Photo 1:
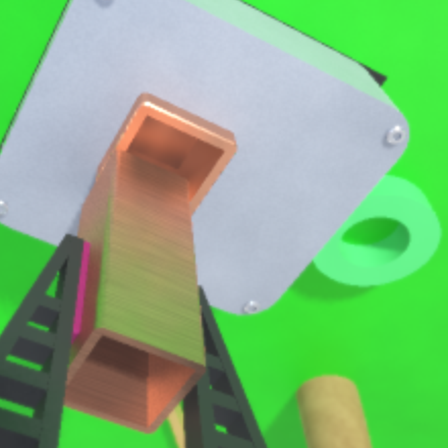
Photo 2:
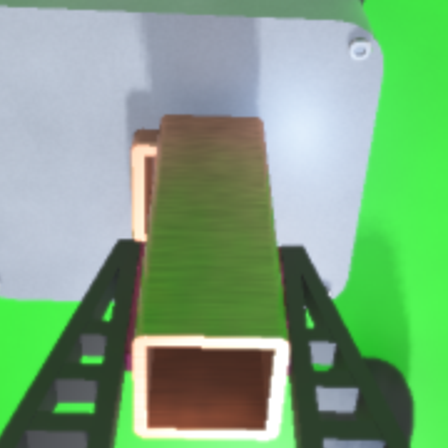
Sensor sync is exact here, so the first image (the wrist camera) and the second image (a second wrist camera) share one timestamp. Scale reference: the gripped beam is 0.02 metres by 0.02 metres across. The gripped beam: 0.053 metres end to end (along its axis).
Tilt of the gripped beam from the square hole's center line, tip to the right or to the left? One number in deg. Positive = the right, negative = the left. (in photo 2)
-0.8

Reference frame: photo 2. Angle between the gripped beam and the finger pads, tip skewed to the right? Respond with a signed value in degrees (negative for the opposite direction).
-0.8

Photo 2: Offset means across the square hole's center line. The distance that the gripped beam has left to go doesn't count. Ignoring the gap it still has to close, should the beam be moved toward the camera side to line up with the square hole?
No

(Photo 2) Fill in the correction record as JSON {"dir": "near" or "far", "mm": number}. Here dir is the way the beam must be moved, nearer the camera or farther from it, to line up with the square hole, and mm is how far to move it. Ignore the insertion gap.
{"dir": "far", "mm": 10.5}

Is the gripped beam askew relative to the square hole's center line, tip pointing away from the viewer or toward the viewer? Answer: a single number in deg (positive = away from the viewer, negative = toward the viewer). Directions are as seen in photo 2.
0.0

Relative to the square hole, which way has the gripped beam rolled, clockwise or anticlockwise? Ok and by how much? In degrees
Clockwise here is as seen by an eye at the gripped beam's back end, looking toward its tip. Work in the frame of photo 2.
0.0 degrees
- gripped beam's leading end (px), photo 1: [134, 194]
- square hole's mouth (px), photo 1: [165, 166]
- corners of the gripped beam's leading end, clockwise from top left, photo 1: [115, 147], [190, 180], [151, 238], [80, 208]
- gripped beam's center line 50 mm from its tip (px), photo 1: [126, 367]
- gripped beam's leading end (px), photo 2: [210, 158]
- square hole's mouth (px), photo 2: [194, 198]
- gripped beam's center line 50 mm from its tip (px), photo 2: [209, 369]
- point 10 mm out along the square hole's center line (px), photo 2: [192, 231]
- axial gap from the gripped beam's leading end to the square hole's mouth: 0.3 mm
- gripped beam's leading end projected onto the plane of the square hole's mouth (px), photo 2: [210, 157]
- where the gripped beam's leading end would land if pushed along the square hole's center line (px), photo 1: [134, 194]

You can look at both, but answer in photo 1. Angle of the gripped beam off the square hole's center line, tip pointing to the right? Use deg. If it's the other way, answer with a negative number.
0.7
